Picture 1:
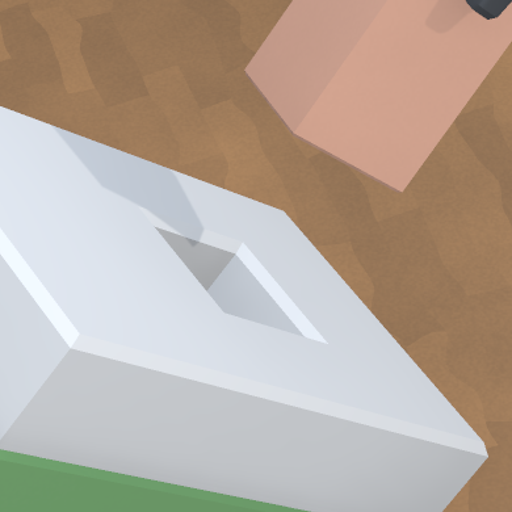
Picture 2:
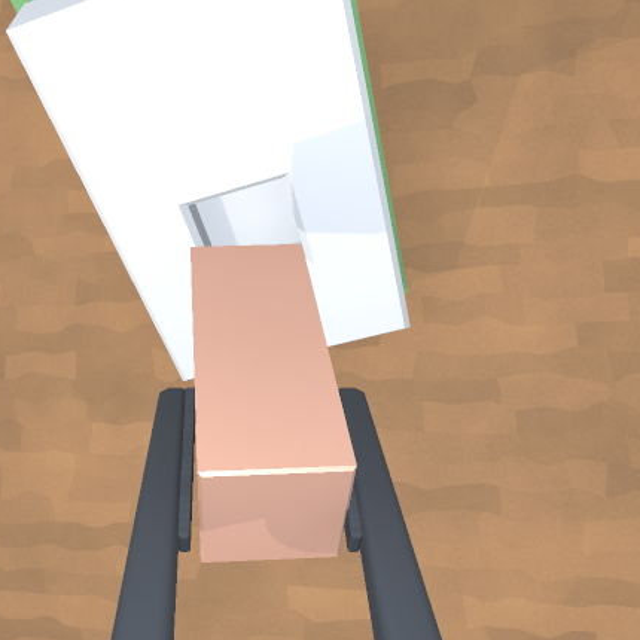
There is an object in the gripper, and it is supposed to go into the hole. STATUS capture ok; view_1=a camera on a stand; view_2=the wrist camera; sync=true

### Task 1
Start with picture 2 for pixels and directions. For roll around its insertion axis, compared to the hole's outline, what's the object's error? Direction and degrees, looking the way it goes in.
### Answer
Clockwise 18°
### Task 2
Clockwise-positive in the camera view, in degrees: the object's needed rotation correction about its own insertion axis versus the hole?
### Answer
-18°
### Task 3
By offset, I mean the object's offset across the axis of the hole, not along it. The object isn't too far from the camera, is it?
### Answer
No, it isn't.
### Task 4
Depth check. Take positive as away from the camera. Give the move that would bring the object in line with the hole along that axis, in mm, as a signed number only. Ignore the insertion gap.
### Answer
+5.2
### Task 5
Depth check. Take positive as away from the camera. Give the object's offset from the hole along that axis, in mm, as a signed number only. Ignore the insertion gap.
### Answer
-5.2
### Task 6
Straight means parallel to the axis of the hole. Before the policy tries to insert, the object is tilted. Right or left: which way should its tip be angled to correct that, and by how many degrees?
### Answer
Right, 3 degrees
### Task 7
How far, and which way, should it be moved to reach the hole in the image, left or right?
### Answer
1.6 mm right
